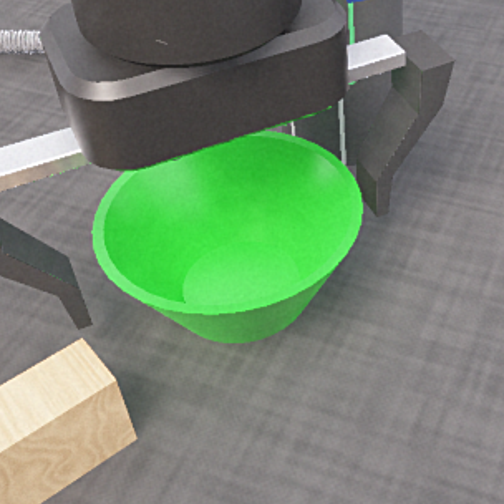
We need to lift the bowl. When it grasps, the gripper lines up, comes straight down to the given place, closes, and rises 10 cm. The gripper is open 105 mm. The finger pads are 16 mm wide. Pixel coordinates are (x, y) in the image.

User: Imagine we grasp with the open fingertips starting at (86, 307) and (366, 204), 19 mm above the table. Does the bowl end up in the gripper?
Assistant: Yes.
